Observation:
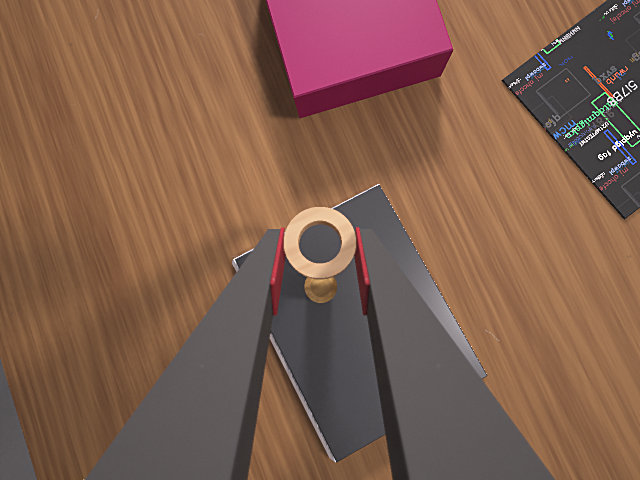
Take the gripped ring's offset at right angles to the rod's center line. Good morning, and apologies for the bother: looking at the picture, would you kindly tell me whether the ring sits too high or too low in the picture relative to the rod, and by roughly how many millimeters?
Too high, by 13.6 mm
